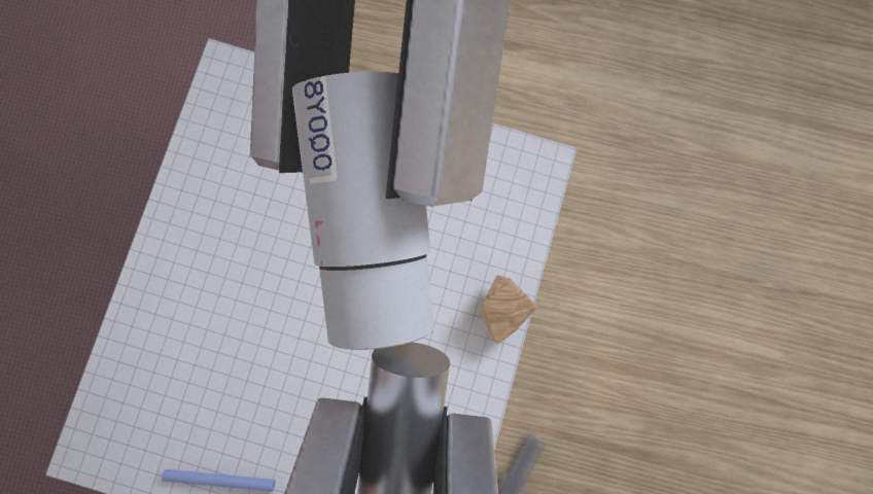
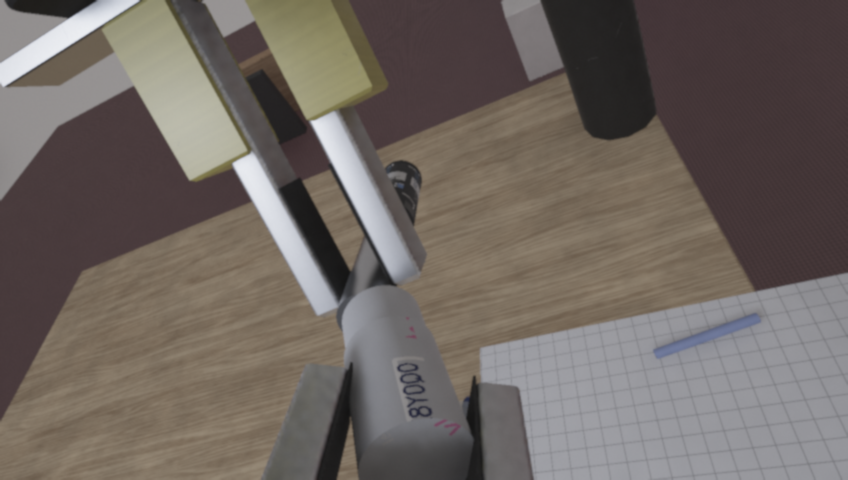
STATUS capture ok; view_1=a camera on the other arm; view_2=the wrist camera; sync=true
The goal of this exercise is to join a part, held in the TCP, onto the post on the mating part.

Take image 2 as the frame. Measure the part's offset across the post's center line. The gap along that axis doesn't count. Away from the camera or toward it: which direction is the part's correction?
Away from the camera.
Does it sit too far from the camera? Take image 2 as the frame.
No.
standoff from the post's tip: 4.4 mm
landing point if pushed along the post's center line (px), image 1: (379, 355)
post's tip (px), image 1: (411, 358)
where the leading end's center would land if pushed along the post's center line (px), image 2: (383, 309)
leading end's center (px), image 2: (381, 318)
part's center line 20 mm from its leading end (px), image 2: (394, 369)
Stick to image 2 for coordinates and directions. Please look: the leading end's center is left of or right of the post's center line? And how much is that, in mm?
4.3 mm right
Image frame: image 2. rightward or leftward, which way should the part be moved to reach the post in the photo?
leftward
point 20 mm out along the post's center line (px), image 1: (423, 258)
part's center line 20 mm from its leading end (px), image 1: (369, 229)
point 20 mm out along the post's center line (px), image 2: (351, 366)
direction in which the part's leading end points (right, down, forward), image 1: [0.10, 0.99, 0.10]
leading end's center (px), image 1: (381, 334)
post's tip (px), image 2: (364, 318)
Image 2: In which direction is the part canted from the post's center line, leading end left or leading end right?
left
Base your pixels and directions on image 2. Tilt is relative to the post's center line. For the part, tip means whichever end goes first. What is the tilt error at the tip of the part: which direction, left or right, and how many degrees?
Left, 15°
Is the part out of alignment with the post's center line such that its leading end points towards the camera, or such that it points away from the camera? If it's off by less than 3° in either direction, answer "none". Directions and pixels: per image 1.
towards
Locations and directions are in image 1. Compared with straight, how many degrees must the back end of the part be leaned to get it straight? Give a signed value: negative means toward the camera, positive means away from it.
-9°
